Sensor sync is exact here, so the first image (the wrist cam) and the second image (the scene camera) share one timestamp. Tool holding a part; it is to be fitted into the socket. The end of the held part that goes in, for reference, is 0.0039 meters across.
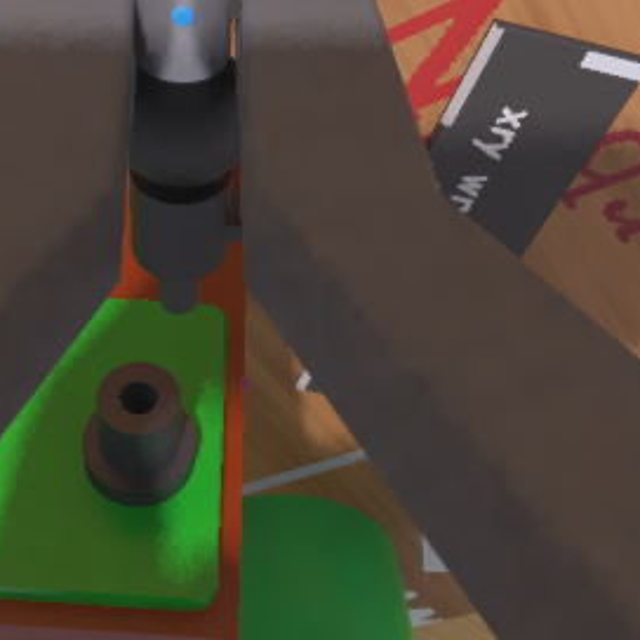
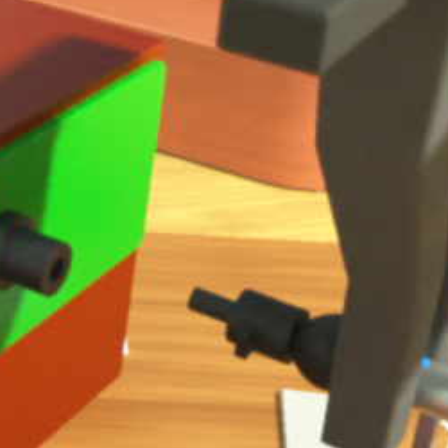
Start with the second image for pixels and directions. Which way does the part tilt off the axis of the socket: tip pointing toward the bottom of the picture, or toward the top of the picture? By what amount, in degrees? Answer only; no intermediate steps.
0°
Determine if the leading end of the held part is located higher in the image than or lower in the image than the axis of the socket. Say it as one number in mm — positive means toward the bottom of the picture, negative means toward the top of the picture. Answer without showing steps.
-4
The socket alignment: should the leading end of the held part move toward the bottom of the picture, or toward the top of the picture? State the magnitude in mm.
down, 4 mm
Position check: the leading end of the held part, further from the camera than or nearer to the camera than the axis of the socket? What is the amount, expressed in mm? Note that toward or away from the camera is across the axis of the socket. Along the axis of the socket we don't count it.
nearer, 8 mm
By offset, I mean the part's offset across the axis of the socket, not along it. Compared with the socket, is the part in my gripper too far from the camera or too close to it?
It's too close to the camera.
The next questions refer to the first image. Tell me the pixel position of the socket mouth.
(138, 397)
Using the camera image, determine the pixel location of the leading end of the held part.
(178, 299)
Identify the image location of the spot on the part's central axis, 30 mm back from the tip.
(182, 56)
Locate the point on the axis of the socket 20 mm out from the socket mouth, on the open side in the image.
(135, 286)
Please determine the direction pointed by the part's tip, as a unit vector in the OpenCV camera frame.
[-0.01, 0.78, 0.63]
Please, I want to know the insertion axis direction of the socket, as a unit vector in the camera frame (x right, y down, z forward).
[-0.01, 0.78, 0.63]
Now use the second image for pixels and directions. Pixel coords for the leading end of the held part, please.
(193, 298)
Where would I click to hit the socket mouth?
(57, 270)
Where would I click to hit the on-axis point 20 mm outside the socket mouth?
(159, 309)
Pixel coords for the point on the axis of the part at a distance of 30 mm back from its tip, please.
(374, 367)
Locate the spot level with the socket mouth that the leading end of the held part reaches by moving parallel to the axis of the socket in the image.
(45, 242)
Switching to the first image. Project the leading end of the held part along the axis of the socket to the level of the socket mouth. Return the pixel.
(176, 457)
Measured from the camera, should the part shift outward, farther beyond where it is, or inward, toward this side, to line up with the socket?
Outward
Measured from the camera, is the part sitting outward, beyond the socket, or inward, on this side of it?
Inward
